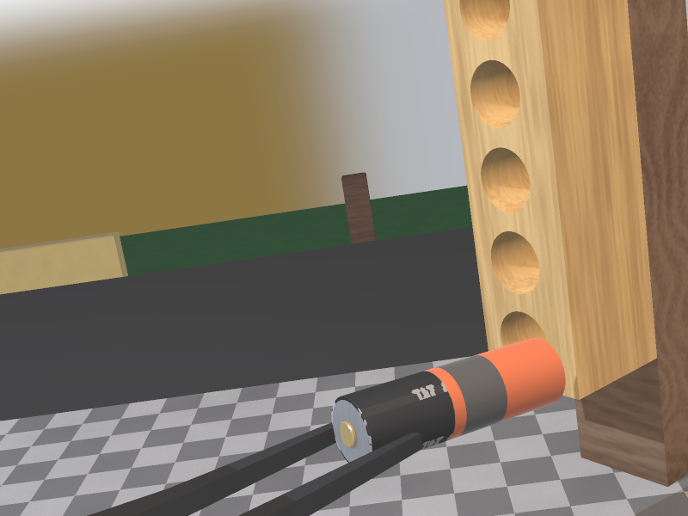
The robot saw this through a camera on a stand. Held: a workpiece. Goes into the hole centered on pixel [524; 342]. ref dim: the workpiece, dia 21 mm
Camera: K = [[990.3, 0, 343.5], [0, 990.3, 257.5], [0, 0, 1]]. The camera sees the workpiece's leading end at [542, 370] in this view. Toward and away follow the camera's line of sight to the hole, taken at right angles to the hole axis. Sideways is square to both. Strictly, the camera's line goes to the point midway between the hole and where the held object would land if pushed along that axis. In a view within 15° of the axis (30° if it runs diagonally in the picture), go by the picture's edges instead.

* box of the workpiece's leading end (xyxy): [519, 337, 566, 403]
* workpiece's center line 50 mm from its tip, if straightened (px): [422, 430]
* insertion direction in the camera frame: [0.79, -0.27, 0.56]
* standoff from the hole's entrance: 0.0217 m
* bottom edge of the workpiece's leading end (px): [555, 402]
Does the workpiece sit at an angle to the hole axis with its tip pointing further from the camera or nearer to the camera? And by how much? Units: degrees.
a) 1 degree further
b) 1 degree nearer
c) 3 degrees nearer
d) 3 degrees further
c
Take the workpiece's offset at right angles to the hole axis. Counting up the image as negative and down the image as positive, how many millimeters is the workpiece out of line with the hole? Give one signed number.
+10.8 mm
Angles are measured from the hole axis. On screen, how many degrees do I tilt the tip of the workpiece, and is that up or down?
6°, up
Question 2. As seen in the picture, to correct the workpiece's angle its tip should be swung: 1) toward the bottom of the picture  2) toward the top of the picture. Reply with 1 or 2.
2
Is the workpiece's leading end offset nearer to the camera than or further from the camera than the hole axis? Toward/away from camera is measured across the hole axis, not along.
nearer
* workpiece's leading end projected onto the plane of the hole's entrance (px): [588, 347]
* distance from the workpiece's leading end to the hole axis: 0.0284 m
